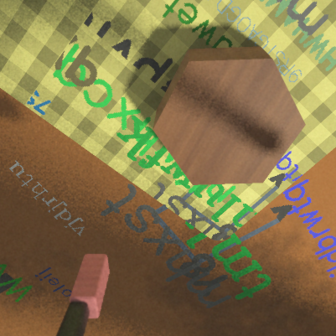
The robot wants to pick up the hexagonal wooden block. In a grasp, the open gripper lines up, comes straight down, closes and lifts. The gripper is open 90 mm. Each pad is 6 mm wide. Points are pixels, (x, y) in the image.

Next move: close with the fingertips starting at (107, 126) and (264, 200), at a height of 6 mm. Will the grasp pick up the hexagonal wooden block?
No
